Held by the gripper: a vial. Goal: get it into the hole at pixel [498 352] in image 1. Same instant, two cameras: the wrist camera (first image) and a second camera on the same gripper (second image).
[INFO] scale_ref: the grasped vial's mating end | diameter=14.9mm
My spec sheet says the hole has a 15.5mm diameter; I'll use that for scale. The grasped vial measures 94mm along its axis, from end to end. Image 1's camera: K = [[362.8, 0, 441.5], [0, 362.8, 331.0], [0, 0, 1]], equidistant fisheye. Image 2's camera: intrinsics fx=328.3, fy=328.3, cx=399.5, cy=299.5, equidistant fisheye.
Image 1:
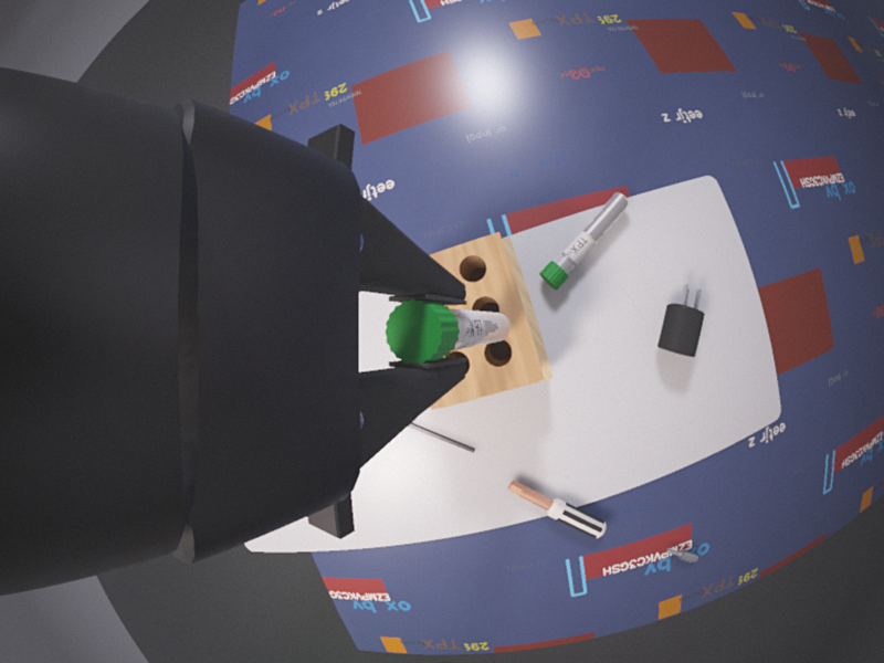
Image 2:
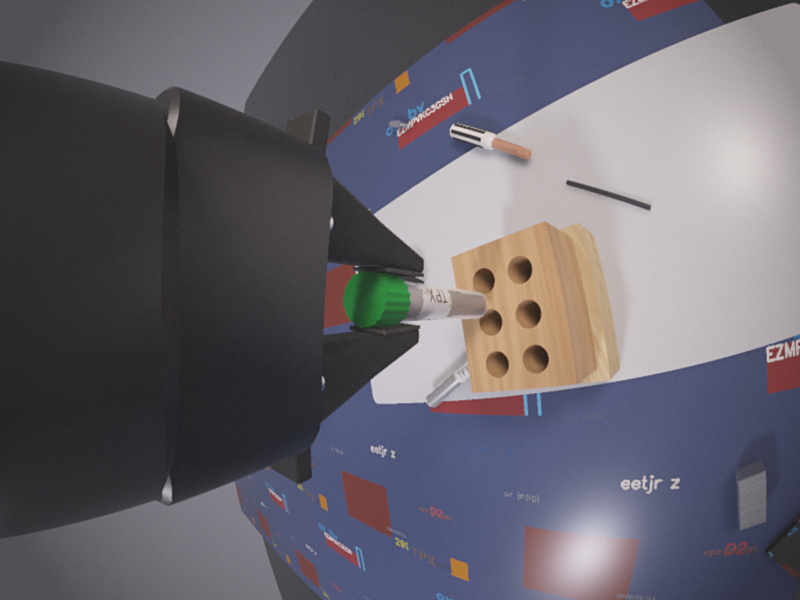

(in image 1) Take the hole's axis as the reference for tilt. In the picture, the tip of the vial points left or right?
right

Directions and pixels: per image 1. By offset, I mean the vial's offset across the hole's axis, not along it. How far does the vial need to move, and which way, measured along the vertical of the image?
13.9 mm toward the bottom

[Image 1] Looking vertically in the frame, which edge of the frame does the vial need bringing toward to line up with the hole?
The bottom edge
